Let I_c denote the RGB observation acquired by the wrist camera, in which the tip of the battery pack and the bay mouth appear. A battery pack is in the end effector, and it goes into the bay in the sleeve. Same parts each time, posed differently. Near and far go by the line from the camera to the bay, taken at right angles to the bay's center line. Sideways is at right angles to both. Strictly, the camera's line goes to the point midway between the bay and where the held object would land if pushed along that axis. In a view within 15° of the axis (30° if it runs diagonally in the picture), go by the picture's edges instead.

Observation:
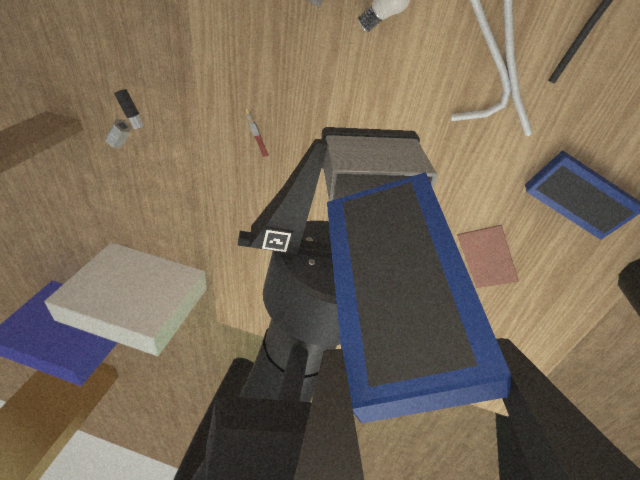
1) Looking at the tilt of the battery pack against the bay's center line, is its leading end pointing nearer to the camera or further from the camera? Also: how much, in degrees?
nearer, 2°

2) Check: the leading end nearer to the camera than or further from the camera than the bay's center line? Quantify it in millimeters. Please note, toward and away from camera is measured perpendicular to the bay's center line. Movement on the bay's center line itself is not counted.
nearer, 2.8 mm

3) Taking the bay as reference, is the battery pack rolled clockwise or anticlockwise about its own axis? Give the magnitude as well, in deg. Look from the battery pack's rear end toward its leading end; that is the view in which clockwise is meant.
anticlockwise, 24°

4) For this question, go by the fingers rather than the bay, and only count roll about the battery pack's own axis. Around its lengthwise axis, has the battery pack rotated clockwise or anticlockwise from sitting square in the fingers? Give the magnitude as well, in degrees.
anticlockwise, 20°

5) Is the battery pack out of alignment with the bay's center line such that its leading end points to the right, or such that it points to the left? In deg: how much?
right, 3°

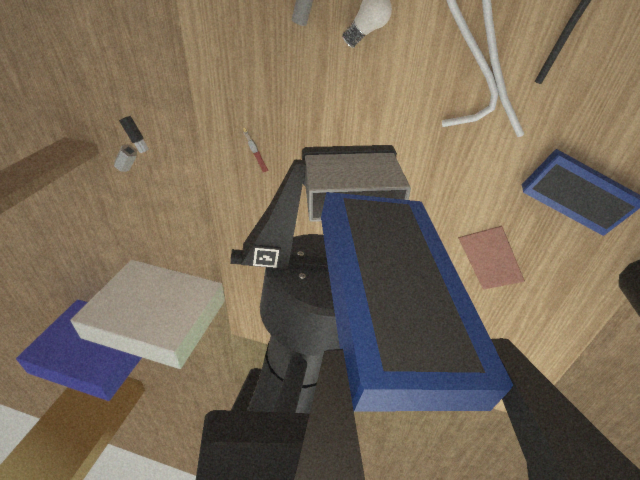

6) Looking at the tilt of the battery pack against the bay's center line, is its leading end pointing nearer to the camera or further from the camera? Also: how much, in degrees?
0°

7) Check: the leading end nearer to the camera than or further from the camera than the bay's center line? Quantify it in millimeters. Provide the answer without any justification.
nearer, 4.0 mm

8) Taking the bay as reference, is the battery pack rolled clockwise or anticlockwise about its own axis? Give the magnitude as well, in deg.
clockwise, 9°

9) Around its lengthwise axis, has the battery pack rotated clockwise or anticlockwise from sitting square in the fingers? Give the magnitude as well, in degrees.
clockwise, 9°

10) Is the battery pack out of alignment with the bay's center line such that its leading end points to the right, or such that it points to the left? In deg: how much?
0°

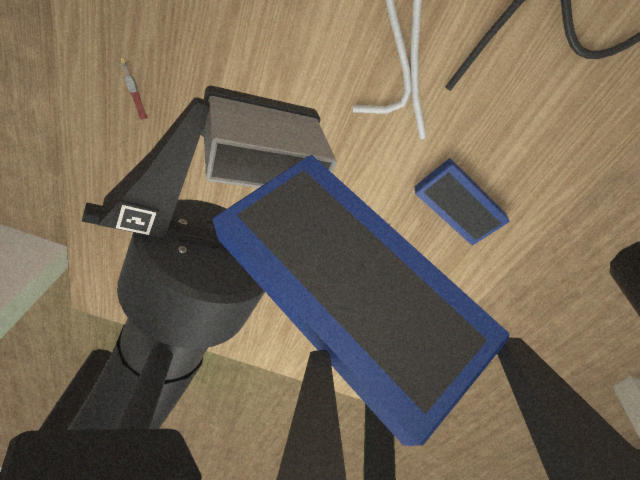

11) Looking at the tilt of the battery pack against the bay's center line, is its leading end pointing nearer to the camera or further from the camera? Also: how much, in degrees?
nearer, 20°

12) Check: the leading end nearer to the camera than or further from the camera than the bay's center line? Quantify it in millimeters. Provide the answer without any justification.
further, 0.2 mm

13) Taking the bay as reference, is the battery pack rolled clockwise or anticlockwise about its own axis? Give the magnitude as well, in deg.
anticlockwise, 22°

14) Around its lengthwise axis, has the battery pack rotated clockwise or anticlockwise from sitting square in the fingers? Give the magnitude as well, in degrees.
clockwise, 4°

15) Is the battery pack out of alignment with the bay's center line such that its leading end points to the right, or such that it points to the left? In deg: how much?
left, 29°

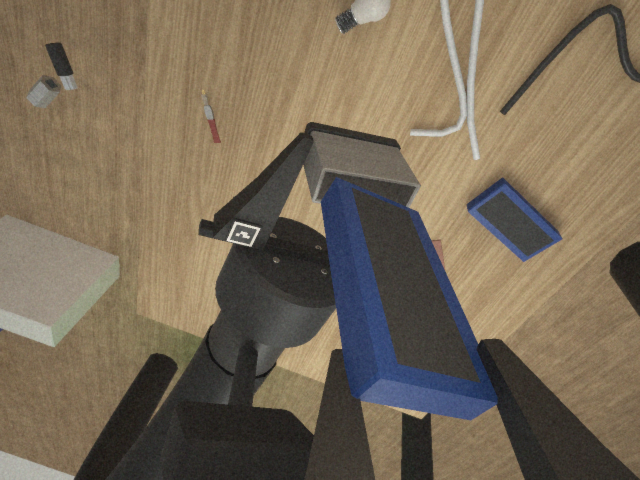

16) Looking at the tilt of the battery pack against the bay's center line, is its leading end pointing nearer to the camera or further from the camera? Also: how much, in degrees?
further, 3°

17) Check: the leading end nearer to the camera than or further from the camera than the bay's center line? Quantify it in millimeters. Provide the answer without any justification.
further, 2.7 mm

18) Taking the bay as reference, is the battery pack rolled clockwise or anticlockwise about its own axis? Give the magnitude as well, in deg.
clockwise, 12°

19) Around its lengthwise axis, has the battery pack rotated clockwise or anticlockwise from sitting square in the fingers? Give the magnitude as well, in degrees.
clockwise, 27°

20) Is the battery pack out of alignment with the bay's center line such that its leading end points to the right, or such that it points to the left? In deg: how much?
right, 4°

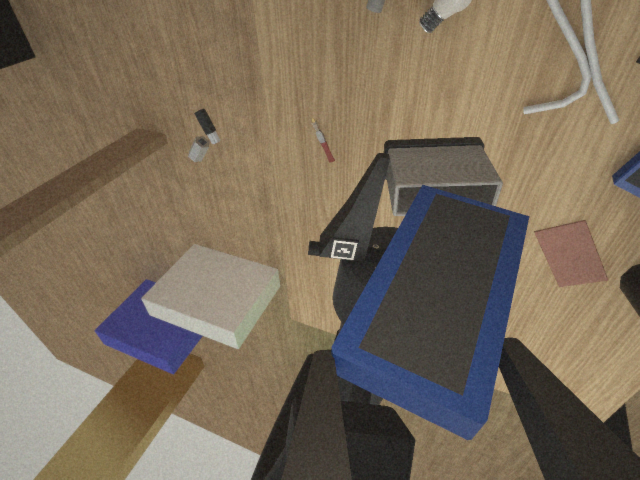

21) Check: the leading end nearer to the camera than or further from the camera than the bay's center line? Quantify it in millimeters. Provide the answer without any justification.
nearer, 2.4 mm

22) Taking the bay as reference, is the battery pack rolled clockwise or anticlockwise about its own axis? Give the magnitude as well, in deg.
clockwise, 5°

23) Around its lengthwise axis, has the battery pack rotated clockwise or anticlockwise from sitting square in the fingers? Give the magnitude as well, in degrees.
0°

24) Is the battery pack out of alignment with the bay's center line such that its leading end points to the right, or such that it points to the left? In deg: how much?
right, 24°

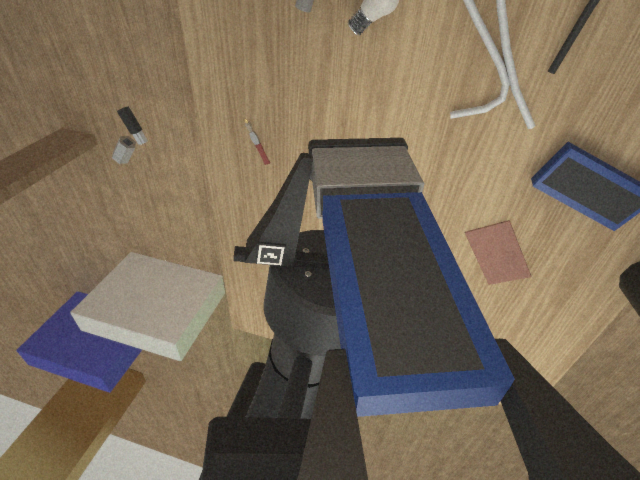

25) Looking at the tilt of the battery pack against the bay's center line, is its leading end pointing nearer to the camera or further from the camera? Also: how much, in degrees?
0°

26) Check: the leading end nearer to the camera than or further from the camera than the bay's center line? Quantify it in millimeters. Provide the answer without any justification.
0.0 mm

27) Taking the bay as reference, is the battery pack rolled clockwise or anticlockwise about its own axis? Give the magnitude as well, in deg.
0°

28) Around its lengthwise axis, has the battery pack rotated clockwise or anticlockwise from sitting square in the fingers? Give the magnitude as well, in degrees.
0°

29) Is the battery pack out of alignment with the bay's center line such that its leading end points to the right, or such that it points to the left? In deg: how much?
0°

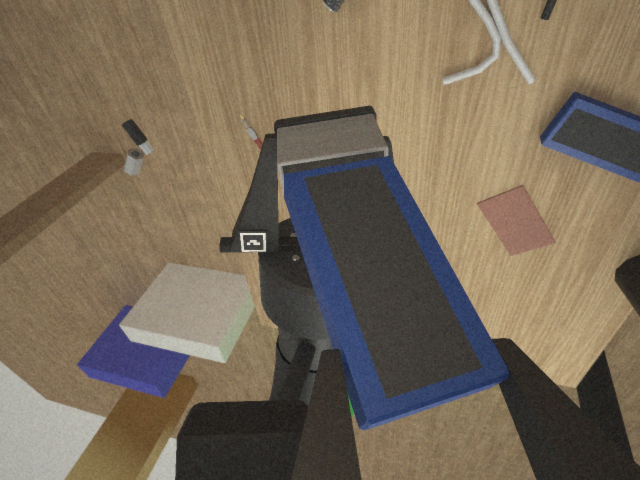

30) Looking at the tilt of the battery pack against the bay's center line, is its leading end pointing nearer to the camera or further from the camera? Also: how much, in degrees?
nearer, 18°

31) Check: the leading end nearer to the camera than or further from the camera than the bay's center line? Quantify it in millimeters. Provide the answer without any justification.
nearer, 7.7 mm

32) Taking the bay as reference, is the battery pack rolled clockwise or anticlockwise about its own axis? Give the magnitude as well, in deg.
clockwise, 8°

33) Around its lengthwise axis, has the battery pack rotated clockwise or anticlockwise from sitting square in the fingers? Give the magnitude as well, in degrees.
clockwise, 2°

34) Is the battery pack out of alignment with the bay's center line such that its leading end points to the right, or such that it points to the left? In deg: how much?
left, 9°

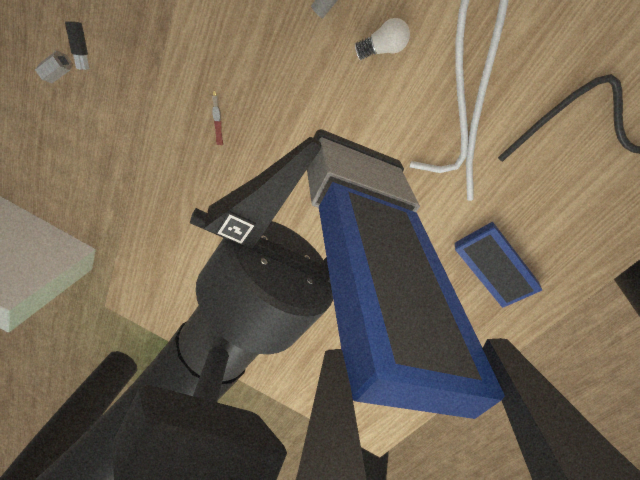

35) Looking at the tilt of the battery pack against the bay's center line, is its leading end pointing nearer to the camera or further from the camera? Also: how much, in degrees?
0°

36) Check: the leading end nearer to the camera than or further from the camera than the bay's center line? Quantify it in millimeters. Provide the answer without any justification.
further, 0.1 mm

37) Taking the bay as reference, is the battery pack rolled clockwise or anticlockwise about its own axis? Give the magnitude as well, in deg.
clockwise, 1°

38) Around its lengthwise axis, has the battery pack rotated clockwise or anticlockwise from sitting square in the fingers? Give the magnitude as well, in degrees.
clockwise, 25°

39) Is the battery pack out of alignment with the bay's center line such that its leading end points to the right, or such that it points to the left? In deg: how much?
0°
